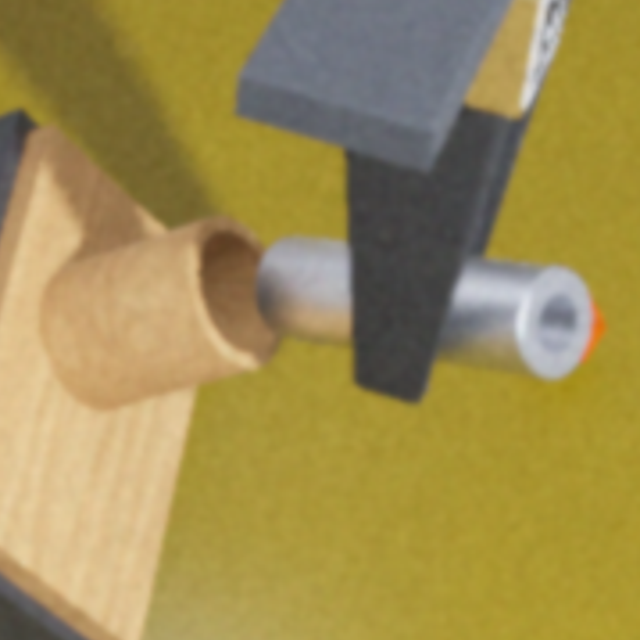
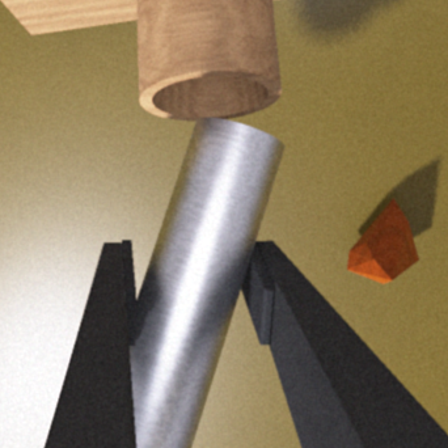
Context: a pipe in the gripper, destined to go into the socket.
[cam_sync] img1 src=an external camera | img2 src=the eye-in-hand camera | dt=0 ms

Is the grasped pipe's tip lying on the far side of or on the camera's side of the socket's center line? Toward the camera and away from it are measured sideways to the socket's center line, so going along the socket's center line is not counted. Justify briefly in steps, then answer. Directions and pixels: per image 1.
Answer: Image 1: tip at (292, 287), socket at (237, 292)
Image 2: tip at (240, 133), socket at (209, 98)
Let g be the gap along the axis, d the offset away from image 1's camera, and s the offset downward in image 1
s ≈ 1.7 mm
In image 1 it looks 7.6 mm out along the axis: 0.82 g + 0.57 d = 7.6
In image 2 it looks 4.5 mm across the axis (right is positive): 0.79 d - 0.62 s = 4.5
Solving: g = 4.4 mm, d = 7.0 mm
Answer: far side

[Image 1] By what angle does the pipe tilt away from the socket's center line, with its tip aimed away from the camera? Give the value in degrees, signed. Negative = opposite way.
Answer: 14

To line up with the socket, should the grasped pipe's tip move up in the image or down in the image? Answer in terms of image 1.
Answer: up

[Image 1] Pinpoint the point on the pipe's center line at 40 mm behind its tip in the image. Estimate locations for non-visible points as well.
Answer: (502, 316)

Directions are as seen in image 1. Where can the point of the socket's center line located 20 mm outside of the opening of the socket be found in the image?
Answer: (351, 256)

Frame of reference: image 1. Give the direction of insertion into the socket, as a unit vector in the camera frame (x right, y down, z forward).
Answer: [-0.81, 0.17, 0.56]

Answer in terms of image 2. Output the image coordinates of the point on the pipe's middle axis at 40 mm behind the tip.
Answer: (160, 379)

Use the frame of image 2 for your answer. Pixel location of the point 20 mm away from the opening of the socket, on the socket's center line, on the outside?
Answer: (217, 225)

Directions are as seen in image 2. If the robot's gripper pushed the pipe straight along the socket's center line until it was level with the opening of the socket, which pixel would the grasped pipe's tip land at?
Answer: (238, 108)

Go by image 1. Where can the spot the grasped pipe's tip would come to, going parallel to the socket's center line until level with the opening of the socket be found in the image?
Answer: (268, 295)
